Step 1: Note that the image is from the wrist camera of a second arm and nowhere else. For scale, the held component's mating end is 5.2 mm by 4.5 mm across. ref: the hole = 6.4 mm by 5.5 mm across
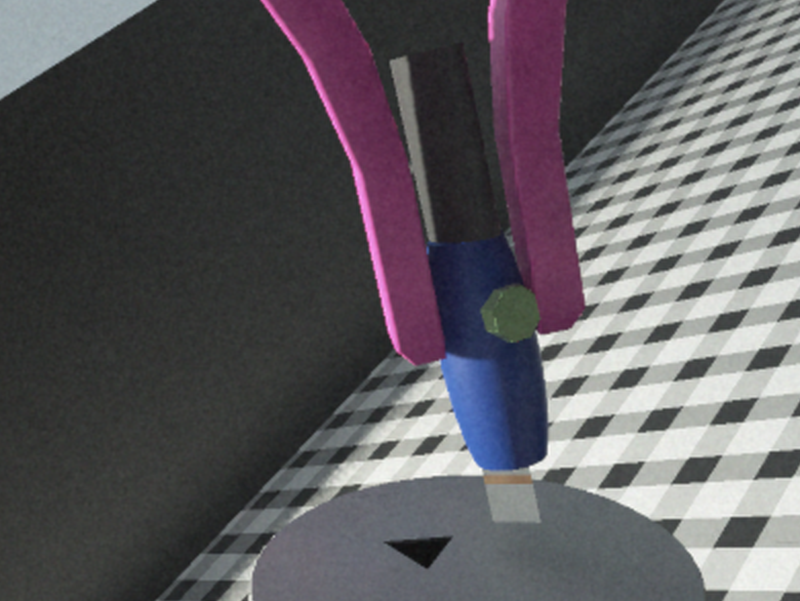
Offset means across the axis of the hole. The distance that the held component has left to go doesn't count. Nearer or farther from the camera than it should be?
farther

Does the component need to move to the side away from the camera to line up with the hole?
No

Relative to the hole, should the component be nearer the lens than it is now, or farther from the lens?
Nearer

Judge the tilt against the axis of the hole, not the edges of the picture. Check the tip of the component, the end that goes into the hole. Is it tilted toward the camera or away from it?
Toward the camera

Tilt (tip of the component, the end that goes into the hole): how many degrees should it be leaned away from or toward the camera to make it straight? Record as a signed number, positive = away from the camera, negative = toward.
5.9°

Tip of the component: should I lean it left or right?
Left.

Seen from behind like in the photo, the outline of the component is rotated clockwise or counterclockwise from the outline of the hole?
counterclockwise

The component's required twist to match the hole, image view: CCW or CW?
CW

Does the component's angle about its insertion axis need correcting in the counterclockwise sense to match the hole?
No.

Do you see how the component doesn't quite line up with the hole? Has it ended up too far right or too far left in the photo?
It's ended up too far right.

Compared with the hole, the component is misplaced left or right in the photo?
Right

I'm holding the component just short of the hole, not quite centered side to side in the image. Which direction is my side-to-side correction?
Leftward.
